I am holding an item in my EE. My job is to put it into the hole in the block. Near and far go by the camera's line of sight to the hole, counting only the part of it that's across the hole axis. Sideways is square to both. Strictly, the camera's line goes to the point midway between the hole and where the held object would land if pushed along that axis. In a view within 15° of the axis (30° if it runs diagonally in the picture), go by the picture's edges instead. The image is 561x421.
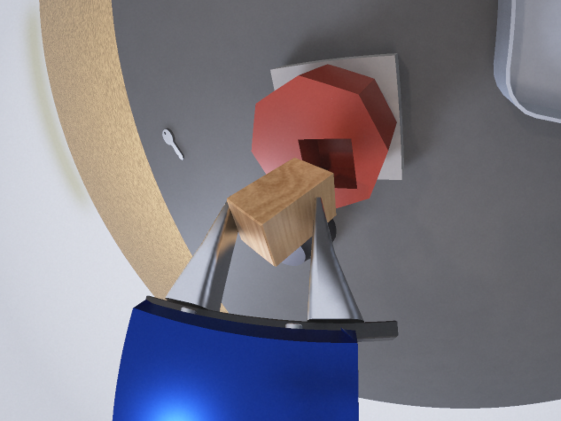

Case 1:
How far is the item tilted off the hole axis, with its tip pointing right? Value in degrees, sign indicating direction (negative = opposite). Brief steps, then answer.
Tip at (316, 185)
30 mm back along its center line: (271, 217)
If it were straight, that would be at (290, 222)
The difference has a component of 19.1 px left
At about 2.3 px/mm, that's 19.1 / 2.3 = 8.3 mm
Its rear end leans asin(8.3 / 30) = 16° that way, so its tip points right
Answer: 16
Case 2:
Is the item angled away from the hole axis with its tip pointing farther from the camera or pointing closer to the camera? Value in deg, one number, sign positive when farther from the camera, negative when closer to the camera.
-14
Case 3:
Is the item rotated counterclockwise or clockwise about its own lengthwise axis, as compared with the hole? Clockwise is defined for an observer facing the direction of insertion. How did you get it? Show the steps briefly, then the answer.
Across its tip, its midline runs from (299, 178) to (334, 194)
Matched to the hole, that would run from (299, 180) to (334, 191)
So it's rolled about 7° clockwise
Answer: clockwise
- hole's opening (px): (327, 164)
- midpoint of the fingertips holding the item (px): (276, 205)
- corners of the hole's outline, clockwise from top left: (297, 139), (351, 138), (357, 189), (308, 186)
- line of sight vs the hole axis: 35°
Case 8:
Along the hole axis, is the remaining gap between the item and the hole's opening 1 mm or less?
no
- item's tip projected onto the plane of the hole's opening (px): (328, 167)
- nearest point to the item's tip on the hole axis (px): (315, 182)
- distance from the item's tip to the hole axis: 2.0 mm
